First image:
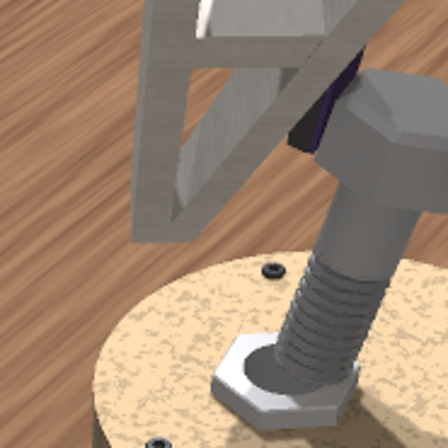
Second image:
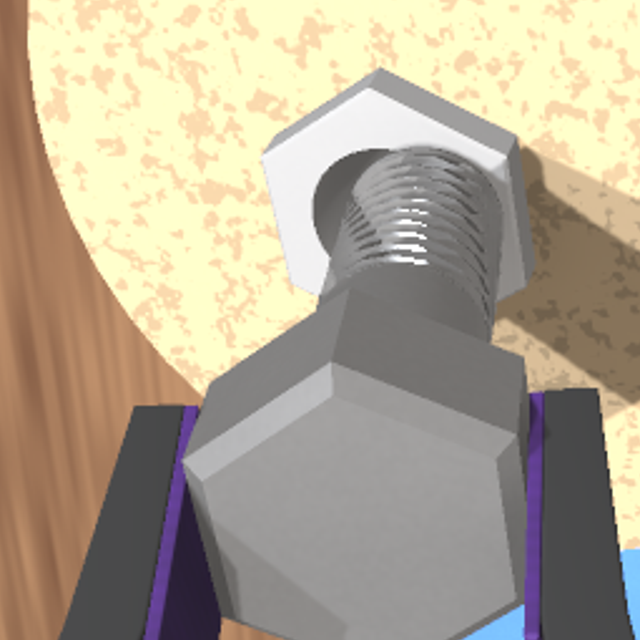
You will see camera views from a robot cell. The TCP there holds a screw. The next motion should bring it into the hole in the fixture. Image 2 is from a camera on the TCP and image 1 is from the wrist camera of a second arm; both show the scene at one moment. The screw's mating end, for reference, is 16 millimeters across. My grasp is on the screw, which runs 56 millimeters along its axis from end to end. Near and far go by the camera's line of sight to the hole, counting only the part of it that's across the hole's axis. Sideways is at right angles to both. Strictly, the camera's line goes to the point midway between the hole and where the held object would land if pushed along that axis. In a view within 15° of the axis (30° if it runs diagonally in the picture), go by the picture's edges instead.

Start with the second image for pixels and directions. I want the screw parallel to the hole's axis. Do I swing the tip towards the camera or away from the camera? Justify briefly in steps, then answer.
Tip at [425, 218]
50 mm back along its center line: [370, 499]
If it were straight, that would be at [258, 545]
The difference has a component of 82.1 px towards the camera
At about 9.16 px/mm, that's 82.1 / 9.16 = 9.0 mm
Its tail end leans asin(9.0 / 50) = 10° that way, so its tip points away from the camera
Answer: Towards

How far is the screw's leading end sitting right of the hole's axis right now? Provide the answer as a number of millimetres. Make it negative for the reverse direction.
+2.6

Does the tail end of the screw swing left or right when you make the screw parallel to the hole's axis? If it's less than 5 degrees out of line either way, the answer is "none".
Left

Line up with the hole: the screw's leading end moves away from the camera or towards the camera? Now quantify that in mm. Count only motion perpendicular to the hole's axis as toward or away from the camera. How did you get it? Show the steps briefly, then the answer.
The second image: tip at [425, 218], hole at [393, 224]
The first image: tip at [310, 362], hole at [286, 368]
Let g be the gap along the axis, d the offset away from the second image's camera, and s the offset to the right in the second image
s ≈ 2.6 mm
In the second image it looks -2.0 mm out along the axis: 0.58 g + 0.81 d - 0.01 s = -2.0
In the first image it looks 1.7 mm out along the axis: 0.8 g - 0.4 d - 0.44 s = 1.7
Solving: g = 1.7 mm, d = -3.7 mm
Answer: 3.7 mm away
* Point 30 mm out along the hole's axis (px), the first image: [303, 236]
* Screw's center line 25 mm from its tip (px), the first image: [355, 255]
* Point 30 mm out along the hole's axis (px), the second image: [299, 400]
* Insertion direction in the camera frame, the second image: [0.23, -0.64, 0.73]
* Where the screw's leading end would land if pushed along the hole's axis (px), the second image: [430, 210]
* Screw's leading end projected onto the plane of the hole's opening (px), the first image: [309, 369]

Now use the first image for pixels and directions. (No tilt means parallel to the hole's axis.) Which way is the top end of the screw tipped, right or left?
It's tipped right.

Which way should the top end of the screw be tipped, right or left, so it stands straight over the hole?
It should be tipped left.
